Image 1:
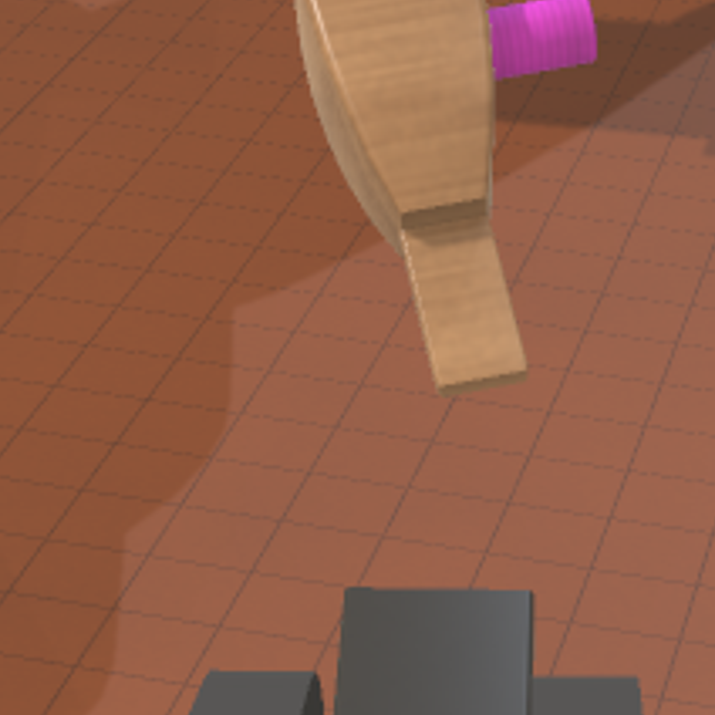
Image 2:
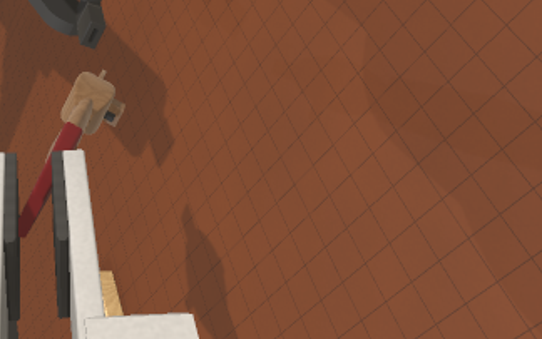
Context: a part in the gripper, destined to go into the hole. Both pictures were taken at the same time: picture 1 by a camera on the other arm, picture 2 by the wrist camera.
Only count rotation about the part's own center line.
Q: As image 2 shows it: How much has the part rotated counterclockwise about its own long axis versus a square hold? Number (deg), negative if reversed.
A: -27.5

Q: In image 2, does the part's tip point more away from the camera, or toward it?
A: Away

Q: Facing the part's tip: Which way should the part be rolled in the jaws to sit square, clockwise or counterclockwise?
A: Clockwise

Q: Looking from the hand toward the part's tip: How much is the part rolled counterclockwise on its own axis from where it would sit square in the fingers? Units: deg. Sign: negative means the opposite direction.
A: -27.5
